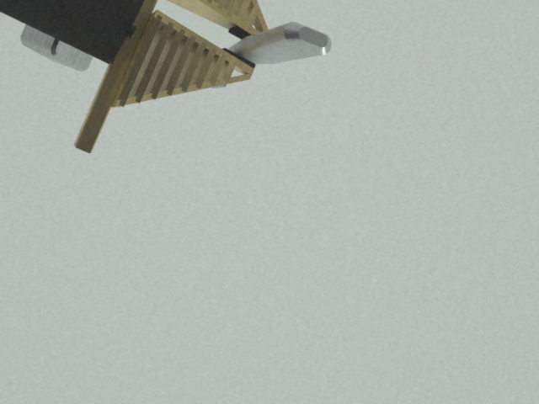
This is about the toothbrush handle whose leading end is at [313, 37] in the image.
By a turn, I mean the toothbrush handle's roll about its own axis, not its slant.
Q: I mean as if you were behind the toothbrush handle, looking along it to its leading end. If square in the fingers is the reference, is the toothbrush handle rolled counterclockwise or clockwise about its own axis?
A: Clockwise

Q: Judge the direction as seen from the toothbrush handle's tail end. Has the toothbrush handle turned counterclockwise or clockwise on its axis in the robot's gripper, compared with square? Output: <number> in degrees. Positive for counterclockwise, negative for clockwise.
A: -8
